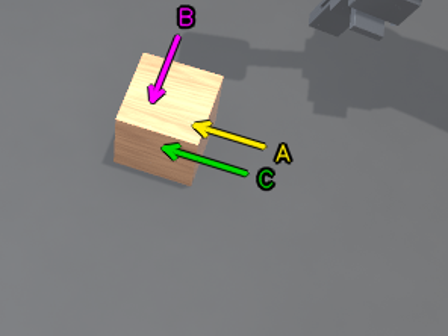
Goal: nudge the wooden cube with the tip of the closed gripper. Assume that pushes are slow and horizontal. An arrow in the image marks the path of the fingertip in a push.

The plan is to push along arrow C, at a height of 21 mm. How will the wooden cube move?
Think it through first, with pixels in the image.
The push goes from (245, 173) to (164, 148).
In the image, it goes mostly left.
The center of mass is at (167, 120). Projected to the push's height, it's at (166, 125).
The push's line passes below the center of mass.
Pushing left, below the center of mass, turns it clockwise.
Answer: It slides, and turns clockwise by about 30° (seen from above).
